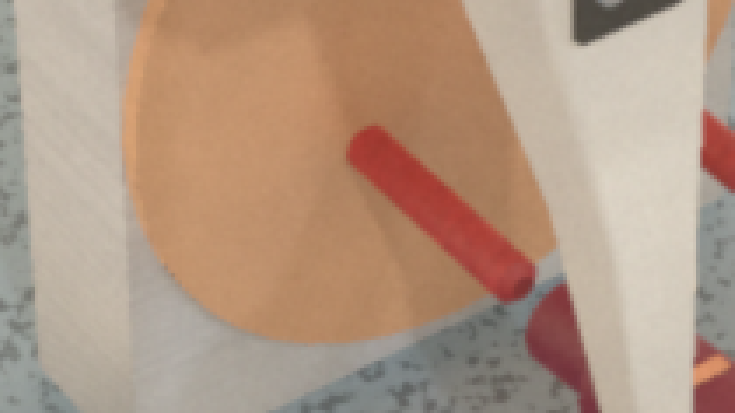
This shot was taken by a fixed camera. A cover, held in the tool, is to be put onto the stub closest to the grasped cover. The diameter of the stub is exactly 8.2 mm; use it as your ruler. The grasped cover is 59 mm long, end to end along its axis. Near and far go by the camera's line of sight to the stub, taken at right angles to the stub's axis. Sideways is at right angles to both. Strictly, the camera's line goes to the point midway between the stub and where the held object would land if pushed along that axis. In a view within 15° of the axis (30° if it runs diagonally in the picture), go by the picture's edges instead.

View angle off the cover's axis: 49°
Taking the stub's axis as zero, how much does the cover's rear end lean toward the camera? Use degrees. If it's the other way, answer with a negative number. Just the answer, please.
5
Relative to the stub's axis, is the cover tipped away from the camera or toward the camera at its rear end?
Toward
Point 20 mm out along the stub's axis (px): (600, 357)
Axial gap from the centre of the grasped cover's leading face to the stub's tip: 8.6 mm
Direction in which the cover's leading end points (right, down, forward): [-0.60, -0.35, 0.72]
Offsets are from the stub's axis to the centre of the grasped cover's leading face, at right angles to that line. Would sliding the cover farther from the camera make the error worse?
Yes
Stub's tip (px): (523, 288)
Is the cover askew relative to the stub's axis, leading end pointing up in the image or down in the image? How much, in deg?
Down, 4°
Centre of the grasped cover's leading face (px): (562, 320)
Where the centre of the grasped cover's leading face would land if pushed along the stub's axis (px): (530, 291)
